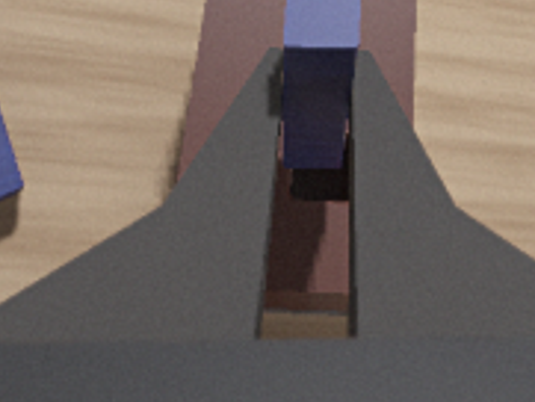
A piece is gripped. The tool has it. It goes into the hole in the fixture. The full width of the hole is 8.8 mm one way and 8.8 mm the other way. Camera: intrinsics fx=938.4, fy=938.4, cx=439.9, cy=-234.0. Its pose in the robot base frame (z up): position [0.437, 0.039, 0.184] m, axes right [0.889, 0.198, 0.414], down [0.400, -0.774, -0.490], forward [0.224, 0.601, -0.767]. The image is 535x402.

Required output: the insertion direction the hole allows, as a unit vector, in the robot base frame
[0.22, 0.04, -0.98]
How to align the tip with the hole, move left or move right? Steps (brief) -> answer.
Tip at (313, 138), hole at (323, 167)
Gap along the axis ≈ 7.2 mm
Pushed straight in, it lands at (308, 148)
Its miss has a component of 15.6 px left
Scale that way ≈ 7.01 px/mm
Offset = 15.6 / 7.01 = 2.2 mm
=> right
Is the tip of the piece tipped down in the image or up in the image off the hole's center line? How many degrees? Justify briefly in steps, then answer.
Tip at (313, 138)
30 mm back along its center line: (320, 43)
If it were straight, that would be at (337, 83)
The difference has a component of 40.4 px up in the image
At about 9.04 px/mm, that's 40.4 / 9.04 = 4.5 mm
Its rear end leans asin(4.5 / 30) = 9° that way, so its tip points down in the image
=> down, 9°
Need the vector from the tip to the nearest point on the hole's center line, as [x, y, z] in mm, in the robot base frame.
[2.6, -1.9, 0.5]
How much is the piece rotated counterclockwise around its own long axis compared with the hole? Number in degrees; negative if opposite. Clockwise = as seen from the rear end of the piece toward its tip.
1
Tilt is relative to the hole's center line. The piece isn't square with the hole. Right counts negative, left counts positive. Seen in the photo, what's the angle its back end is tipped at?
4°
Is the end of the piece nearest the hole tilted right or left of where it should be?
right
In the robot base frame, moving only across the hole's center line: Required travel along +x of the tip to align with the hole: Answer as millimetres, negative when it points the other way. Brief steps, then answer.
Move right ≈ 2.2 mm, along [0.95, 0.21, 0.22]
Move down in the image ≈ 2.4 mm, along [0.22, -0.98, 0.00]
x: 2.2 × 0.95 + 2.4 × 0.22 = 2.6 mm
=> 2.6
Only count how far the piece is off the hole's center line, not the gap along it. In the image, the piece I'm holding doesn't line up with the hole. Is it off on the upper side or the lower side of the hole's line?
upper
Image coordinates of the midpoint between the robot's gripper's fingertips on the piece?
(318, 66)
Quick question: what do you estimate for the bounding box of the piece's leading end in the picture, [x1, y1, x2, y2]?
[281, 109, 343, 168]
